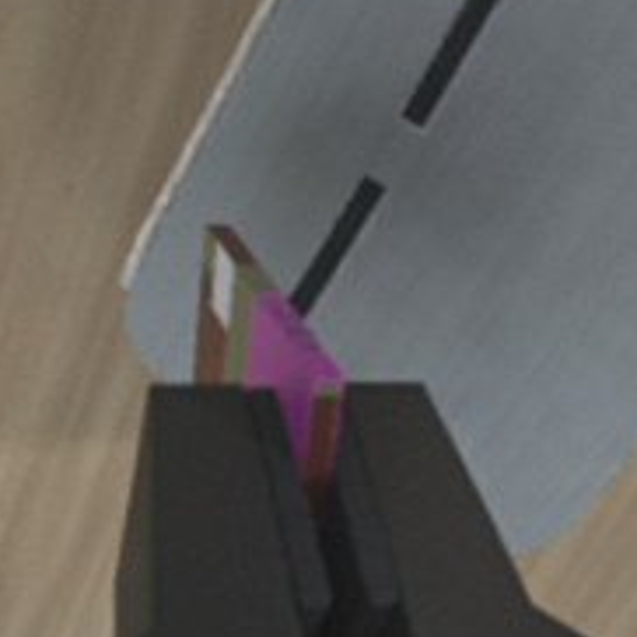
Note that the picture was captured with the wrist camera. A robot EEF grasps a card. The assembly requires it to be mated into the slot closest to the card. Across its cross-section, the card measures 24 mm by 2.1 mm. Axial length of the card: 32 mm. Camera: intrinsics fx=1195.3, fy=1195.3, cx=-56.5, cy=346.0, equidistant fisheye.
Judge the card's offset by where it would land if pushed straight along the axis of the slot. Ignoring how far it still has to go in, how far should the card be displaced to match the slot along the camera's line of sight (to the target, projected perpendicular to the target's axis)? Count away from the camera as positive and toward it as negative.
+0.7 mm

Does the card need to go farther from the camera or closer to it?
Farther from the camera, by 0.7 mm.

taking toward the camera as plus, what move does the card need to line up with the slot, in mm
-0.7 mm

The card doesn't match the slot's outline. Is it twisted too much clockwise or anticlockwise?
anticlockwise

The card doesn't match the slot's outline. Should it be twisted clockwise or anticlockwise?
clockwise

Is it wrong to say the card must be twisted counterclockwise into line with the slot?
Yes

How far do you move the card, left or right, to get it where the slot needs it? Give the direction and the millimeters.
9.1 mm right

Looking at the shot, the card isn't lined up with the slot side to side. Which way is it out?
Left

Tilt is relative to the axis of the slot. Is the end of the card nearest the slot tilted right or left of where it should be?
left

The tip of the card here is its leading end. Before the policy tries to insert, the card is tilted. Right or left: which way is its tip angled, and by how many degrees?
Left, 18 degrees

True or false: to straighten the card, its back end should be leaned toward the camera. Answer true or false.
false
